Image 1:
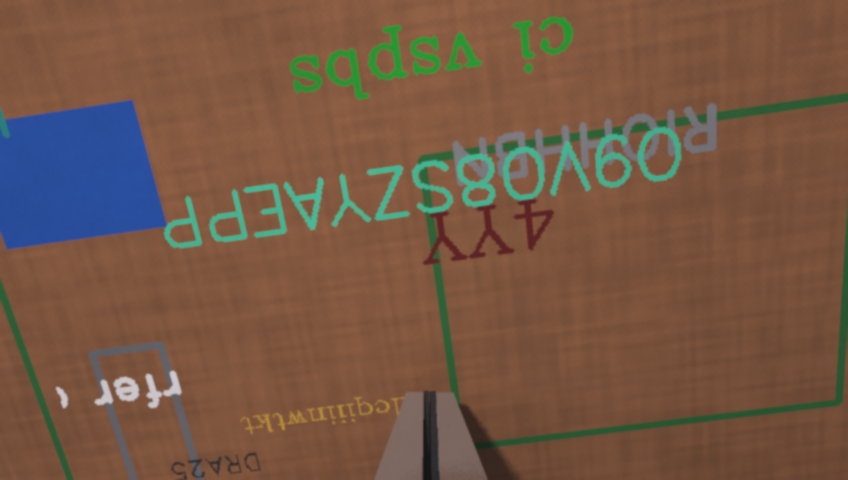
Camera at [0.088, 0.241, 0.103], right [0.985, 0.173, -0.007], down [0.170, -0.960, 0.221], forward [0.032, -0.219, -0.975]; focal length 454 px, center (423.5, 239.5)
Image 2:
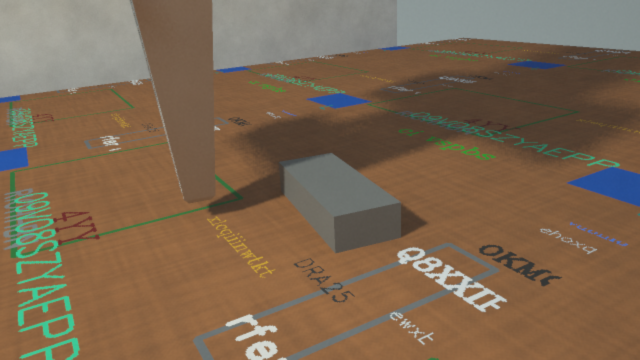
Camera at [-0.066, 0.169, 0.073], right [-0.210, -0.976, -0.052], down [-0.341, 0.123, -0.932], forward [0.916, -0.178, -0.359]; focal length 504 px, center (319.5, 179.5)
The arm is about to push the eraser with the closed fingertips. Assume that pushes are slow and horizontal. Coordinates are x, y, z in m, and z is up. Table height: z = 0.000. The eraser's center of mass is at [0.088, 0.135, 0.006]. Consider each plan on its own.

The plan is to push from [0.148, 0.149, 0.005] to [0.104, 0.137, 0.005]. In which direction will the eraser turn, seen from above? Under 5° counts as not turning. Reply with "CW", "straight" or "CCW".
straight

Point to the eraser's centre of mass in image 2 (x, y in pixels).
[333, 195]

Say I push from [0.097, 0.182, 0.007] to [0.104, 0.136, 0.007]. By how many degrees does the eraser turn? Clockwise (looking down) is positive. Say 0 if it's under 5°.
29

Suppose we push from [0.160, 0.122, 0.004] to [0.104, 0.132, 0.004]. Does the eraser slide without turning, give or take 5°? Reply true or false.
true

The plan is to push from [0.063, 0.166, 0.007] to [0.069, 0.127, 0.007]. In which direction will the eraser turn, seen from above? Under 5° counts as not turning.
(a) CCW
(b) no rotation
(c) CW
a

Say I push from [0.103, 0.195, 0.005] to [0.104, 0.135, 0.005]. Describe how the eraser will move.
It slides, and turns clockwise by about 30° (seen from above).

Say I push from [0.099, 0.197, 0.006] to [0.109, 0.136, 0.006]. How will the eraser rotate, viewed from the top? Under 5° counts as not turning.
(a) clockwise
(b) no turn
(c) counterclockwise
a

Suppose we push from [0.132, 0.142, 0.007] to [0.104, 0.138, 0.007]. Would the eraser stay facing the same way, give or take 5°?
Yes

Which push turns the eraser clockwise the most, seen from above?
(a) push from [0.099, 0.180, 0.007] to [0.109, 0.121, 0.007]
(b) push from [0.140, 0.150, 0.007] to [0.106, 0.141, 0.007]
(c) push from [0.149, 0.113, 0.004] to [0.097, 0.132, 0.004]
(a)

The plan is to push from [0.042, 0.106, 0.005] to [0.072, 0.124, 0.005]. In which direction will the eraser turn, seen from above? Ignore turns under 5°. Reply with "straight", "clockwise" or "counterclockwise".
straight

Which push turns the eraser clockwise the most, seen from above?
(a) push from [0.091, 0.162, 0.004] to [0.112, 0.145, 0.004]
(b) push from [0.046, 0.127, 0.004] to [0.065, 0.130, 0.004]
(a)

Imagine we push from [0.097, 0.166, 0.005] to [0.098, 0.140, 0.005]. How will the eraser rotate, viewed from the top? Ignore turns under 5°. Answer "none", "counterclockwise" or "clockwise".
clockwise
